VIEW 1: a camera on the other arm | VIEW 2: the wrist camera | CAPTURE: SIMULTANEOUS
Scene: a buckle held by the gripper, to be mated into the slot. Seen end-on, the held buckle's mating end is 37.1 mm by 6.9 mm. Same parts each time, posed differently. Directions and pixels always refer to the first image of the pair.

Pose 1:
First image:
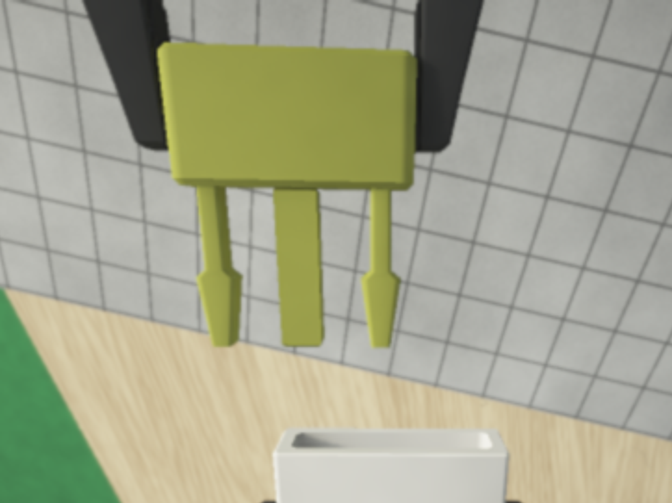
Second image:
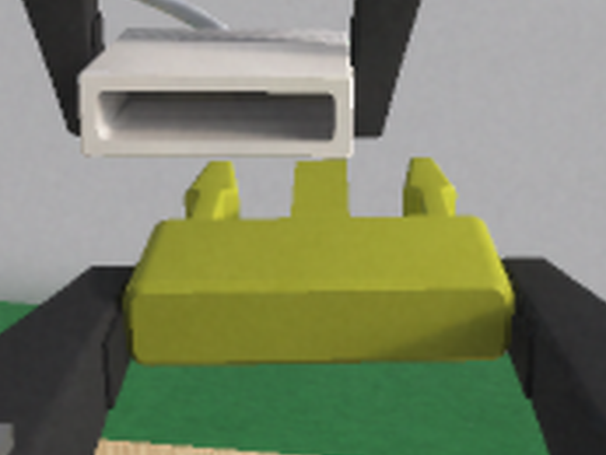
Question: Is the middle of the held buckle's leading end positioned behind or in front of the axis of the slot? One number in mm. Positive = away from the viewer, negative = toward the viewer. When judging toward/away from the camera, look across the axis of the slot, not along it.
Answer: +6.4
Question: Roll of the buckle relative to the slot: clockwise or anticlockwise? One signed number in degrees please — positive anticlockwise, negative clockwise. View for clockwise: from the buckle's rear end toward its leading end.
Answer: +1.3
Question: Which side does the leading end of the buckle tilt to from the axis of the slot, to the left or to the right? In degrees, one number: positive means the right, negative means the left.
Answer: -0.4
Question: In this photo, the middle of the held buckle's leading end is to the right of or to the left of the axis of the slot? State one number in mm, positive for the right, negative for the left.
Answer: -16.6
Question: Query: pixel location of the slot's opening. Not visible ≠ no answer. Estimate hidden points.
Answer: [392, 440]

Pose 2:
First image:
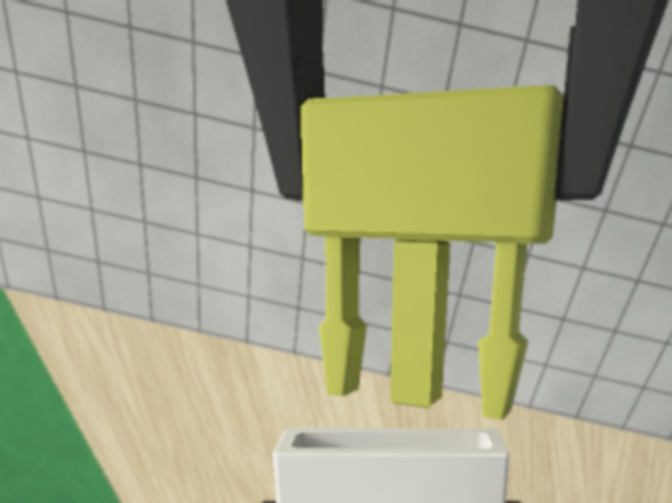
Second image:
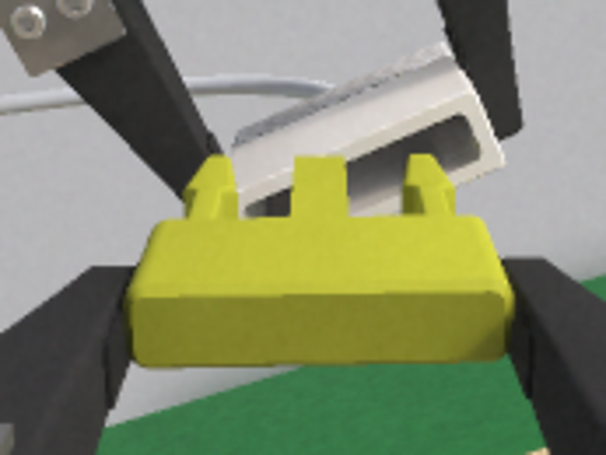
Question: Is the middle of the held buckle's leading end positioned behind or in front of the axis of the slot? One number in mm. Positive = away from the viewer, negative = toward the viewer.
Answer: -6.4
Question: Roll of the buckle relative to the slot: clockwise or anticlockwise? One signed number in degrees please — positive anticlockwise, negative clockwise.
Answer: -23.6
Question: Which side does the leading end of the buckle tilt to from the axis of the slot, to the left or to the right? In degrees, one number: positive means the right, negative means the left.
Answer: -1.2
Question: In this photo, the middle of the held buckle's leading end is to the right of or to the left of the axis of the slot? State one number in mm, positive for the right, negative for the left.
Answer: +4.6
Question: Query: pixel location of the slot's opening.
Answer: [392, 440]

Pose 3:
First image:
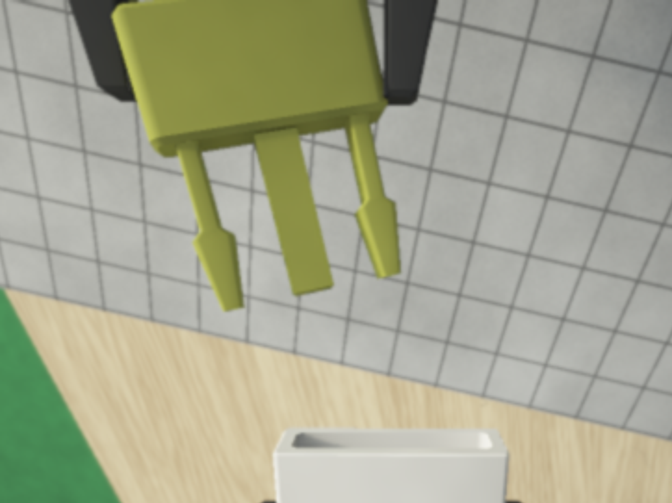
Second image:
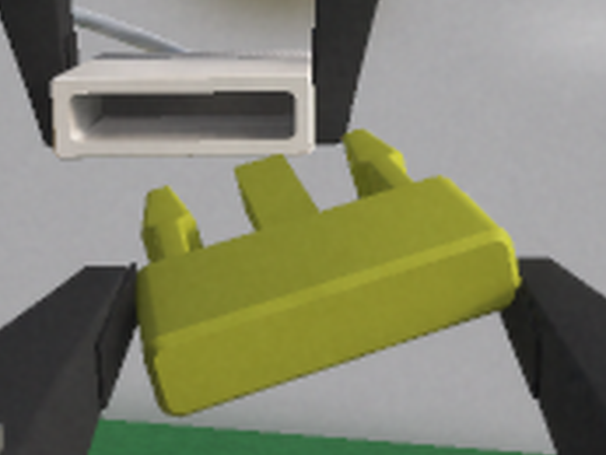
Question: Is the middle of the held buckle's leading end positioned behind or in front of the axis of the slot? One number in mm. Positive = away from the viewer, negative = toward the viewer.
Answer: +6.3
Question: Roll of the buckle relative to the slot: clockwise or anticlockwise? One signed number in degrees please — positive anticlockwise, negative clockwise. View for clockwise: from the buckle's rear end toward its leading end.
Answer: +13.1
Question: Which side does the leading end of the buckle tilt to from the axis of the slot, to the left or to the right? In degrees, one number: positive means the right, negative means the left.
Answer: +12.0
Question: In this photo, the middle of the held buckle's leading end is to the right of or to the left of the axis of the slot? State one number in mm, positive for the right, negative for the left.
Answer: -14.4
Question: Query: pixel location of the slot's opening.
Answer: [392, 440]

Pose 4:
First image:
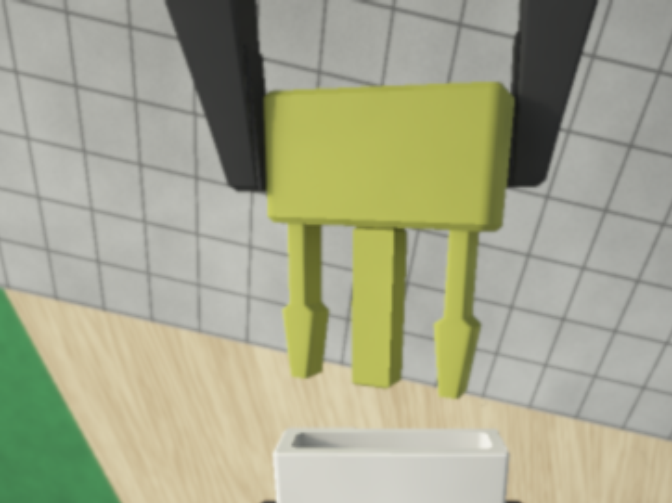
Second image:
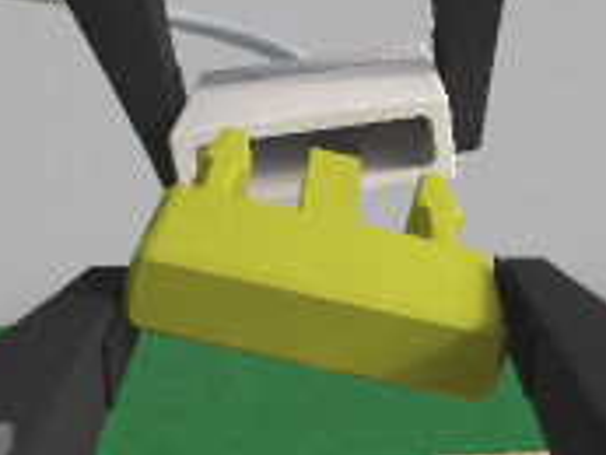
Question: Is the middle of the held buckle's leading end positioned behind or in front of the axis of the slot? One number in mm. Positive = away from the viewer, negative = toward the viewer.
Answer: -0.7
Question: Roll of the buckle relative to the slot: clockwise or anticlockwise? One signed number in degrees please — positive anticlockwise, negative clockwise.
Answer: -21.2
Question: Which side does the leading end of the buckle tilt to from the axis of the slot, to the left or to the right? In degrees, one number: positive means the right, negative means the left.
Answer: -1.9
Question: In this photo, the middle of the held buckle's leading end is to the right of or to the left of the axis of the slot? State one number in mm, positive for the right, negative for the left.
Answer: -2.8
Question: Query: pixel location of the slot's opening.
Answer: [392, 440]

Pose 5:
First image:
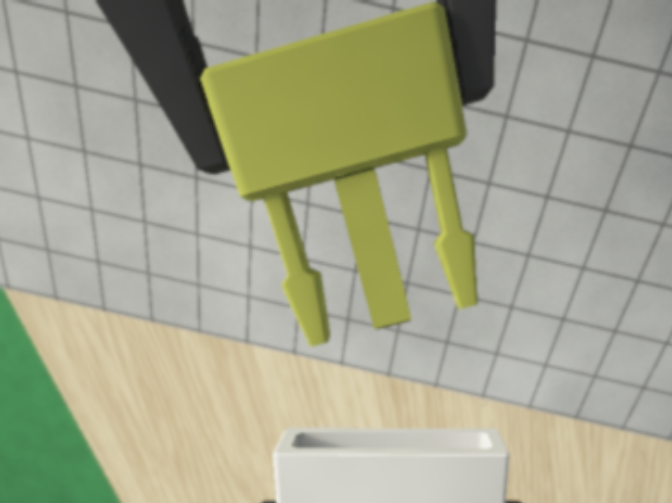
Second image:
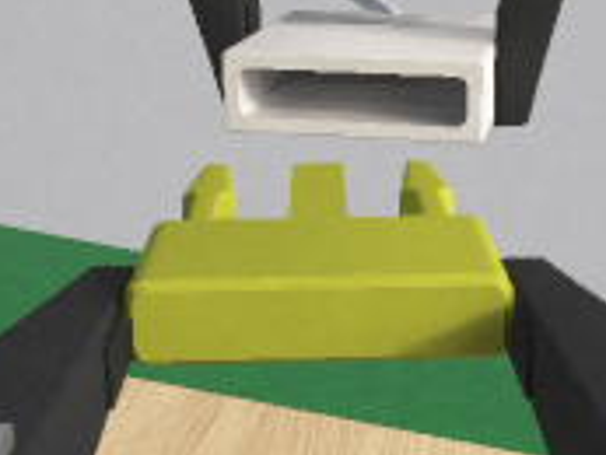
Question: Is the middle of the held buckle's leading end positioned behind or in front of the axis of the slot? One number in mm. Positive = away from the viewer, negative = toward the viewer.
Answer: +8.1
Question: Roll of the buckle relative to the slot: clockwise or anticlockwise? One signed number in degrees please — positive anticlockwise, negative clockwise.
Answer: 0.0
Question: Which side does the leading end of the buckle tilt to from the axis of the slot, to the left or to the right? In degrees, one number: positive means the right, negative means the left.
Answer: +14.5
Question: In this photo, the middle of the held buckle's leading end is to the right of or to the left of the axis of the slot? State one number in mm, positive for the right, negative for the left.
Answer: +0.2
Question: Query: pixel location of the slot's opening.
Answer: [392, 440]
